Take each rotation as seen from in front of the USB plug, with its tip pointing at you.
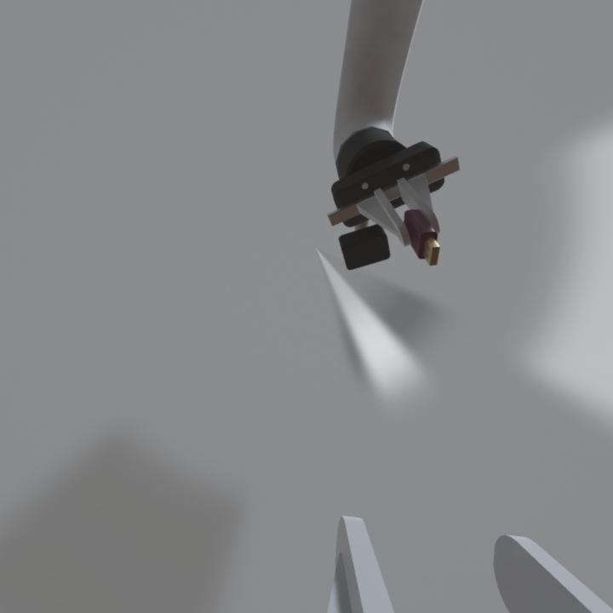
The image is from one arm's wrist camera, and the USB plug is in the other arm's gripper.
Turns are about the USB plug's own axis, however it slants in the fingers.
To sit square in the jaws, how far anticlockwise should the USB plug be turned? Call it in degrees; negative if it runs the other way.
18
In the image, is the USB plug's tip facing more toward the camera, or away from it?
Toward
